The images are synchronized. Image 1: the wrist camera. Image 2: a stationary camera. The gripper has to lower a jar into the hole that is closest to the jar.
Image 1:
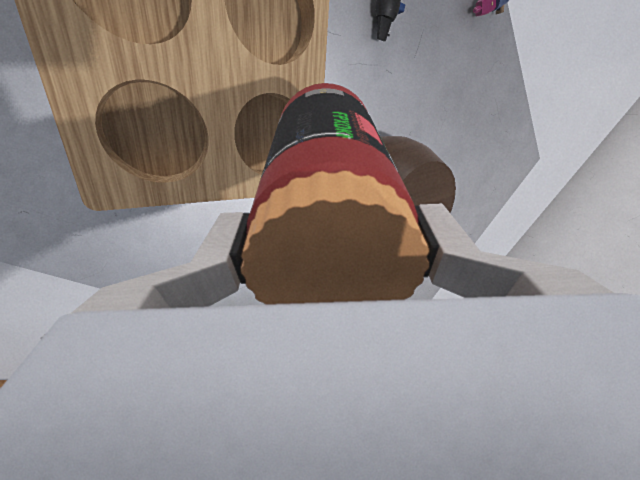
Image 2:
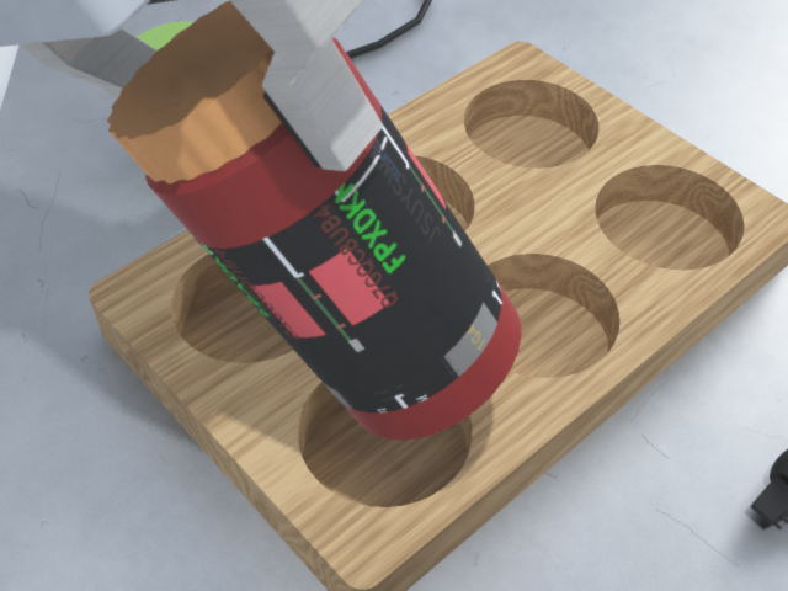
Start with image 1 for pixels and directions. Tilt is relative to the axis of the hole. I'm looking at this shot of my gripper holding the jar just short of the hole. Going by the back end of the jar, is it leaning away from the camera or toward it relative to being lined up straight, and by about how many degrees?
Toward the camera, 24°

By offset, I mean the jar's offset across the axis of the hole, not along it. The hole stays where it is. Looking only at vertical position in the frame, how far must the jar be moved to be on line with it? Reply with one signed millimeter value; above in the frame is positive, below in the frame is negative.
-8.1 mm

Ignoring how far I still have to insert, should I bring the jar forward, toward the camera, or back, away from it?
I should bring it forward.

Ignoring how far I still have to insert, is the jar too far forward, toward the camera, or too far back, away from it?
It's too far back.

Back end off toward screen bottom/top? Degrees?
Toward screen bottom, 21°
